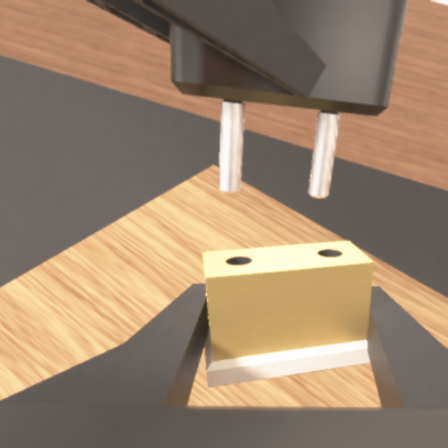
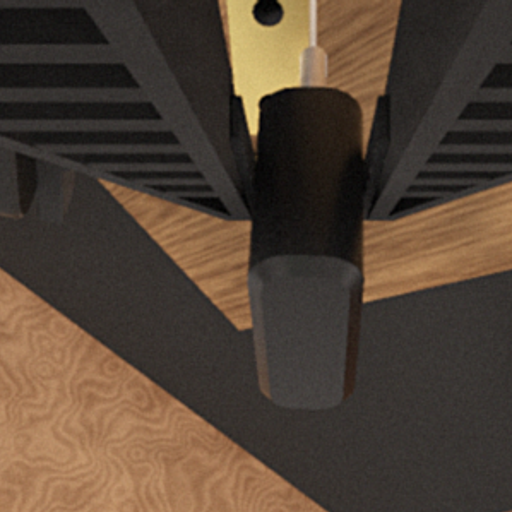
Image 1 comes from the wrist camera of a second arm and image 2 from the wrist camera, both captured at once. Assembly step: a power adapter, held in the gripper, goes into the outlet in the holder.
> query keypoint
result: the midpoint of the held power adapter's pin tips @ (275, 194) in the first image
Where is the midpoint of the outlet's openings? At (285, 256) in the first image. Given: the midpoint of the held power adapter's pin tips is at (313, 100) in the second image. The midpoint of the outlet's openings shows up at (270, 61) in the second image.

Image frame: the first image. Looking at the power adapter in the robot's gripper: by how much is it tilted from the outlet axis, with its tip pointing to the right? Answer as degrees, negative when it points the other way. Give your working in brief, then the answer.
Tip at (275, 194)
30 mm back along its center line: (289, 27)
If it were straight, that would be at (272, 26)
The difference has a component of 16.8 px to the right
At about 5.57 px/mm, that's 16.8 / 5.57 = 3.0 mm
Its back end leans asin(3.0 / 30) = 6° that way, so its tip points to the left
Answer: -6
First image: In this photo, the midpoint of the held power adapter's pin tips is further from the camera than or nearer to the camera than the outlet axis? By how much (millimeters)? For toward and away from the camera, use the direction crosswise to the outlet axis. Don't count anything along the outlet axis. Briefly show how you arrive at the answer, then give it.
The first image: tip at (275, 194), outlet at (285, 256)
The second image: tip at (313, 100), outlet at (270, 61)
Let g be the gap along the axis, d the offset away from the first image's camera, and s the offset to the right in the first image
s ≈ -2.0 mm
In the first image it looks 13.2 mm out along the axis: 0.94 g + 0.35 d = 13.2
In the second image it looks 7.7 mm across the axis (right is positive): 0.99 d - 0.14 s = 7.7
Solving: g = 11.3 mm, d = 7.5 mm
Answer: further, 7.5 mm
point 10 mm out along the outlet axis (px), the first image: (285, 208)
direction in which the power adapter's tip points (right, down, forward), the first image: [-0.10, 0.91, 0.40]
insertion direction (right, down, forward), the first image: [0.00, 0.92, 0.40]
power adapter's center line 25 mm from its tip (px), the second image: (310, 215)
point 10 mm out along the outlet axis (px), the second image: (268, 97)
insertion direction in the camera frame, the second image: [0.00, -0.85, 0.53]
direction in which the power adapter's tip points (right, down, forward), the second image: [0.02, -0.89, 0.45]
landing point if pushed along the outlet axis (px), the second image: (313, 59)
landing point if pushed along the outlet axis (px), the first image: (276, 245)
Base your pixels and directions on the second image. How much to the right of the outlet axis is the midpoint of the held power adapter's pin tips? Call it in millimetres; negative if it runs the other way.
+7.7
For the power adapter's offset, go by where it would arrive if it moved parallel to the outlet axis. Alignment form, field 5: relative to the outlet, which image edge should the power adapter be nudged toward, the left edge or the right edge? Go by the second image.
Left edge
